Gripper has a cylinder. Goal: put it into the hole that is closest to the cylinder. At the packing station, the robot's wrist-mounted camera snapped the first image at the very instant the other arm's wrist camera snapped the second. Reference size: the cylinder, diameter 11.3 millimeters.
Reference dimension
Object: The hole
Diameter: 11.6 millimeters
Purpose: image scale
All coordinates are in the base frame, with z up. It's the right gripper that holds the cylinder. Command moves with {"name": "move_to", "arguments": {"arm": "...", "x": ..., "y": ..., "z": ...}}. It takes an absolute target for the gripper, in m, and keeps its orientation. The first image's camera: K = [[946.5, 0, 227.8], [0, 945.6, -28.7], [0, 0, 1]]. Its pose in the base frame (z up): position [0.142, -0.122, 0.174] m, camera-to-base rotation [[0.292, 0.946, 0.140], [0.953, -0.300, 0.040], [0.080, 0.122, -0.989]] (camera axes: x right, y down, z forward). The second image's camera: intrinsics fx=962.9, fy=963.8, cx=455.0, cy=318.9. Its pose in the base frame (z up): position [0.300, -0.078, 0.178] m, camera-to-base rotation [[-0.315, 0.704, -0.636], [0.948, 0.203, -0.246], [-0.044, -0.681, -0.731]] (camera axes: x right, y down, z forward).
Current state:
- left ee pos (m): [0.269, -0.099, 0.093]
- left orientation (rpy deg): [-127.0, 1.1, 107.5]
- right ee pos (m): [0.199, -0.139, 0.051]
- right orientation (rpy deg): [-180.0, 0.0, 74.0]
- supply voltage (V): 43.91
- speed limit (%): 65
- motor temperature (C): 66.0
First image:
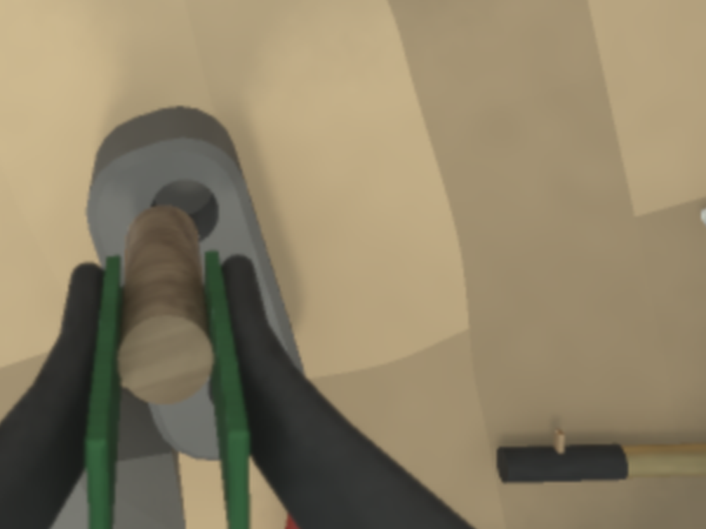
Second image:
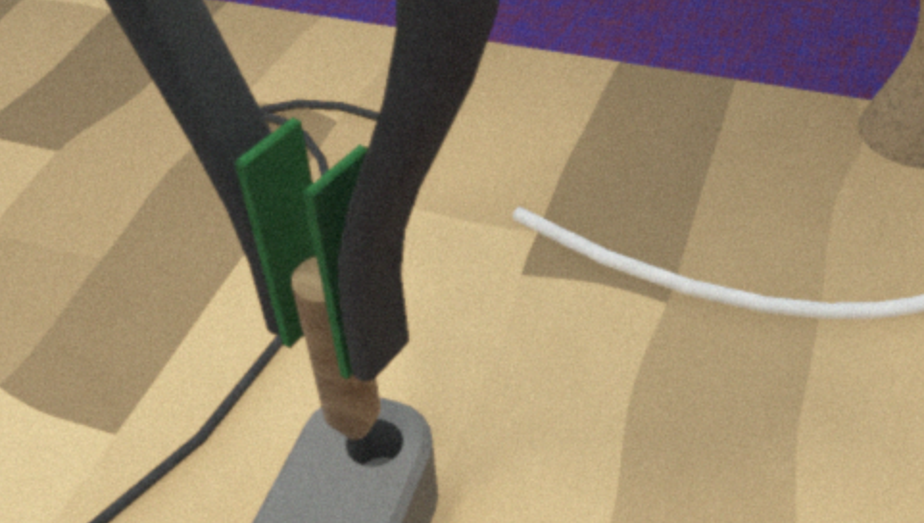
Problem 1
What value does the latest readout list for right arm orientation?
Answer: [-180.0, 0.0, 74.0]
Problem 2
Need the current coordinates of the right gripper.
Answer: [0.199, -0.139, 0.051]
